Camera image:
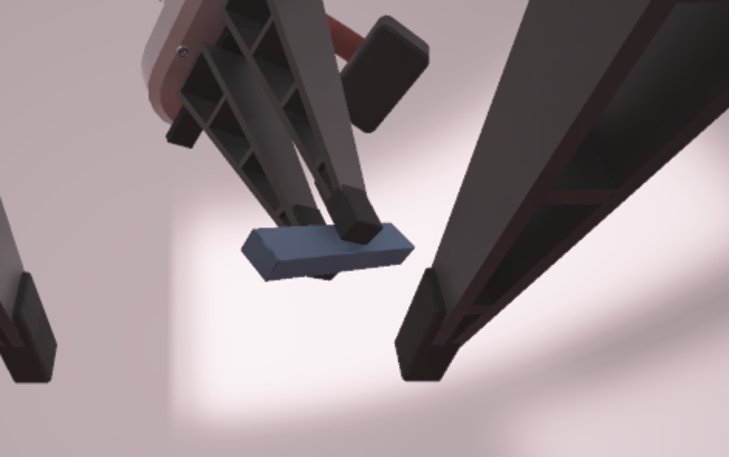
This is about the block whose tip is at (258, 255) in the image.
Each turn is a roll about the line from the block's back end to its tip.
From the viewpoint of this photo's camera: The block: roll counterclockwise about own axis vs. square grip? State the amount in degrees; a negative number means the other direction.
7
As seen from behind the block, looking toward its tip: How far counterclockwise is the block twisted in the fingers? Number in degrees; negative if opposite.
-7
